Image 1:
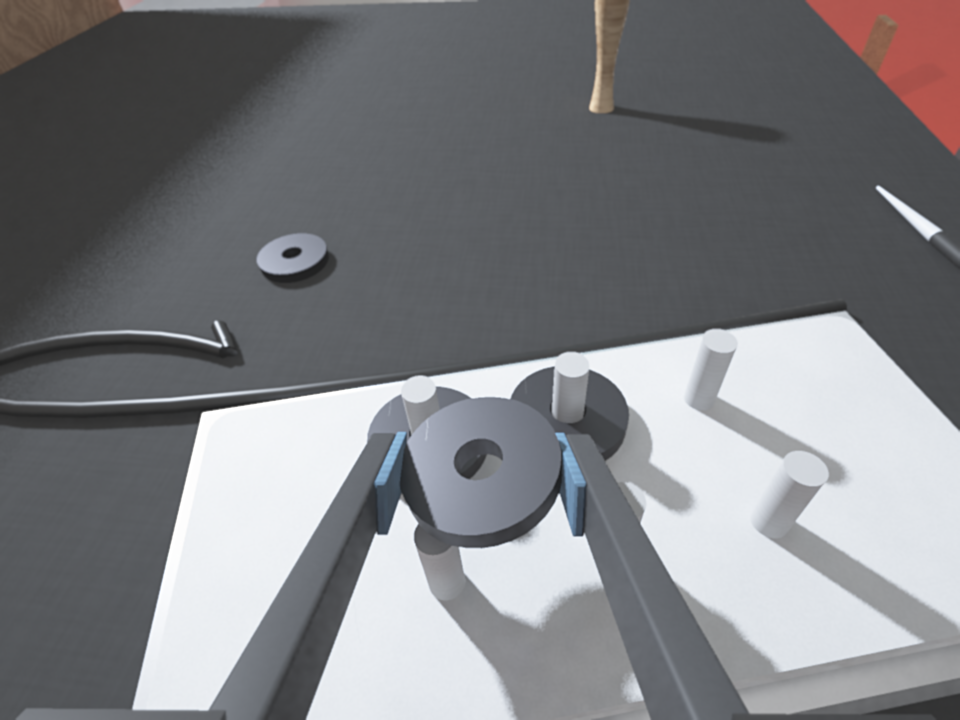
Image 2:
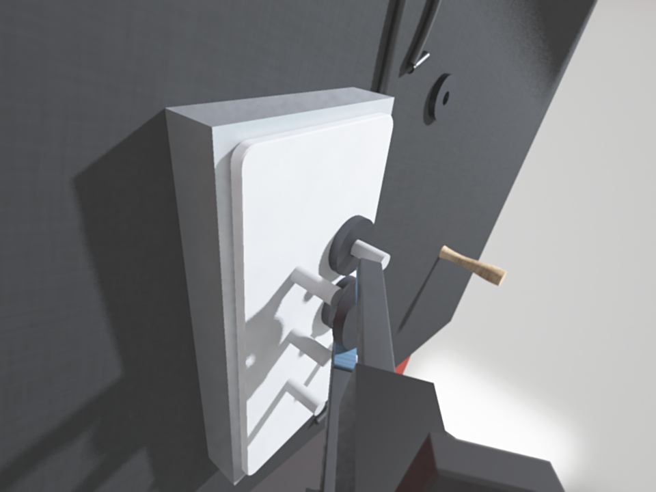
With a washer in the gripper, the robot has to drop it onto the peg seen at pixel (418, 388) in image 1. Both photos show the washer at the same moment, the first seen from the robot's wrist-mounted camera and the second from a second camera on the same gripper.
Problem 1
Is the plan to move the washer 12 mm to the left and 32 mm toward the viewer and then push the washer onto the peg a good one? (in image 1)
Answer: Not yet. That move goes the wrong way. Tilt the washer's tail end 7° to the right and 3° toward the viewer, pivoting on its leading end. Shift the washer 12 mm to the left and 32 mm away from the viewer. Then guide it straight on.
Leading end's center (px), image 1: [483, 474]
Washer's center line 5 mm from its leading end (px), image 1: [479, 461]
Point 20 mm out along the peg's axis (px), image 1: [406, 333]
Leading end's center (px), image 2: [352, 311]
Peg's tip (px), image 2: [384, 262]
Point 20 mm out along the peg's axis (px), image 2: [418, 279]
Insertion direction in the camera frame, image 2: [-0.77, -0.41, 0.49]
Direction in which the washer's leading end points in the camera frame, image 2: [-0.80, -0.30, 0.51]
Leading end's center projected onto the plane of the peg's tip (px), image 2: [346, 307]
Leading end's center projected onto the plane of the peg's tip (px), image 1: [483, 483]
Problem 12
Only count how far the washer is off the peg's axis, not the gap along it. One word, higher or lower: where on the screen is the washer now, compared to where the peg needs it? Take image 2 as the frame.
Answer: lower
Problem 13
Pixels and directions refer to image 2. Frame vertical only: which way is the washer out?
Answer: Toward the bottom
